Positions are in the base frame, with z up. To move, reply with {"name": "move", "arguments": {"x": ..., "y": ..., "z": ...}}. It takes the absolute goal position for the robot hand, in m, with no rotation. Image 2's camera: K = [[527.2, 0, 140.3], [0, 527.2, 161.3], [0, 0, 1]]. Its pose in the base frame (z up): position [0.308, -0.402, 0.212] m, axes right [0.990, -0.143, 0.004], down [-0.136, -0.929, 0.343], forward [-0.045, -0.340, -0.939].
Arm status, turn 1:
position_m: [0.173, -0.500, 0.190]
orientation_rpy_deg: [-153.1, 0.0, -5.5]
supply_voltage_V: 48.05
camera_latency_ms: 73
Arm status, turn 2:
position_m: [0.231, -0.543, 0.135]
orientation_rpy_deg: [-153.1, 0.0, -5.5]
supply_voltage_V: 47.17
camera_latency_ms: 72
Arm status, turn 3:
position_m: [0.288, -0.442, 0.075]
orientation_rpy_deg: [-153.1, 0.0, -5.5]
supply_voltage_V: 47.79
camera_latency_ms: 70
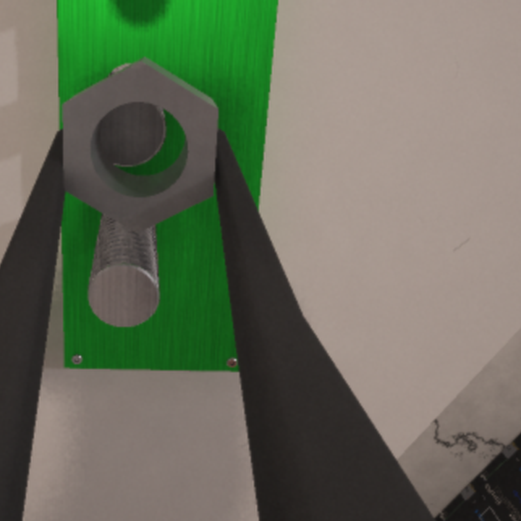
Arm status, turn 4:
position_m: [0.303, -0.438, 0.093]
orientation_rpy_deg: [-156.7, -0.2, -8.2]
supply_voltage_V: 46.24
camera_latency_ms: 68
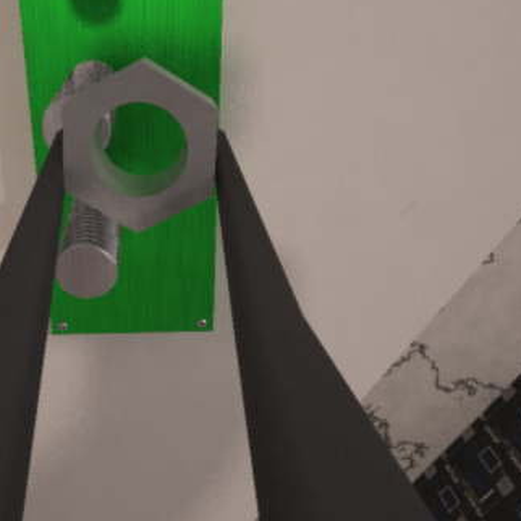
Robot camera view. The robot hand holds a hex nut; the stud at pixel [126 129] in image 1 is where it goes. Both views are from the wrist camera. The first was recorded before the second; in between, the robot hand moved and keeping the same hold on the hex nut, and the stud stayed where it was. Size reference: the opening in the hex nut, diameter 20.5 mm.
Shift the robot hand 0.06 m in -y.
{"name": "move", "arguments": {"x": 0.303, "y": -0.498, "z": 0.093}}
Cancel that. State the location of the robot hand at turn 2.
[0.231, -0.543, 0.135]
